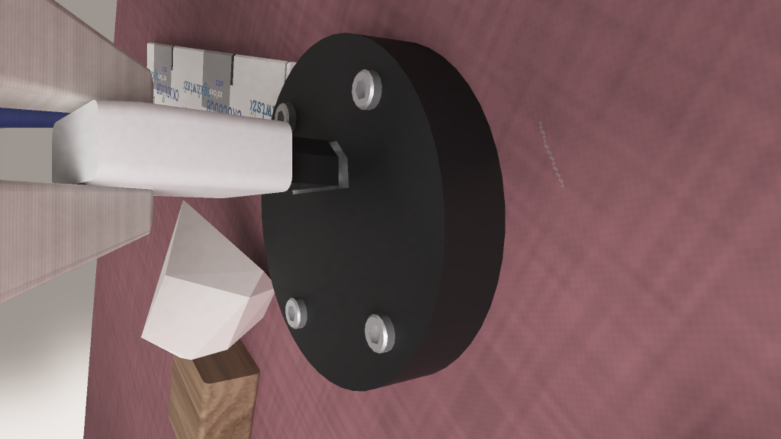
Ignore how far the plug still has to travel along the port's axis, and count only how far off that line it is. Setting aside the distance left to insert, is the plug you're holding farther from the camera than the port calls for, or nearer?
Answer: Nearer
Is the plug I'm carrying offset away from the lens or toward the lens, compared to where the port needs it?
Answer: It's offset toward the lens.
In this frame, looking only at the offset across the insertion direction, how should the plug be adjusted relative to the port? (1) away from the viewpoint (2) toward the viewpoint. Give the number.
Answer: 1
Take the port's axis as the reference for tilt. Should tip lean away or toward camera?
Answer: toward
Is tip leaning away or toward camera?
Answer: away
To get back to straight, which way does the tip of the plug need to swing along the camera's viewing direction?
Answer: Toward the camera
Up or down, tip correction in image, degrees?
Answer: Up 4.0°
